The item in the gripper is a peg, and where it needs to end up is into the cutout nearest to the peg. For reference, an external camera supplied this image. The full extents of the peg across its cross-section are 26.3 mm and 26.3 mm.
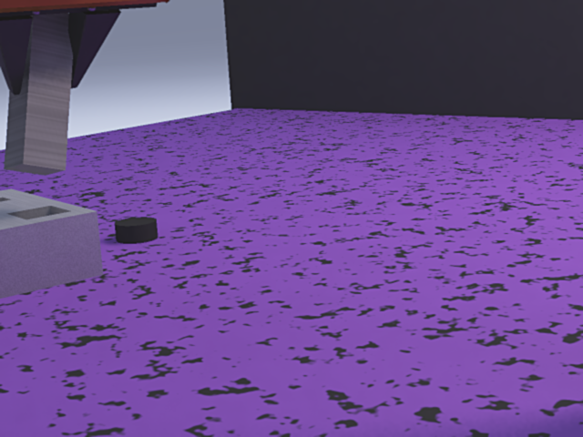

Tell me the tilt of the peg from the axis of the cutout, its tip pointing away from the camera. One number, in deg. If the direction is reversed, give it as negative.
-18
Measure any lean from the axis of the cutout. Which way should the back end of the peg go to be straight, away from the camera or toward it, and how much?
Toward the camera, 18 degrees.
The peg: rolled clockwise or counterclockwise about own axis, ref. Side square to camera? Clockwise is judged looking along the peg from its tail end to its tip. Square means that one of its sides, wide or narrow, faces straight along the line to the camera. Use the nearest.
Counterclockwise
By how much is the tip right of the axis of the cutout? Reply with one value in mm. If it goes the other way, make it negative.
0.2
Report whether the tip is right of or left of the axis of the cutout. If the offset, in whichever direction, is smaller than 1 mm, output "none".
none
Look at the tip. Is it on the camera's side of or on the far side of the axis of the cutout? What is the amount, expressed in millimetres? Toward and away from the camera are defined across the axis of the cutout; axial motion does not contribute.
Unclear from this view: probably between 12.0 mm to the camera's side and 2.0 mm to the far side. A closer look or another angle would help.
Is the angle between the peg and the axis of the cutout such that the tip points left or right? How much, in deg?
Left, 10°
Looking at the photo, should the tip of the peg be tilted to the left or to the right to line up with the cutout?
To the right.
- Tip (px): (34, 169)
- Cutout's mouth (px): (38, 212)
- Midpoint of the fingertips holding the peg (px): (43, 89)
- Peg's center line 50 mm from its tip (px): (40, 86)
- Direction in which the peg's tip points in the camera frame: [-0.03, 0.99, -0.13]
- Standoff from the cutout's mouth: 26.3 mm
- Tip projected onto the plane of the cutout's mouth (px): (39, 214)
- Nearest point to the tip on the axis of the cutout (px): (34, 168)
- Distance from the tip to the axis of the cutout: 5.6 mm
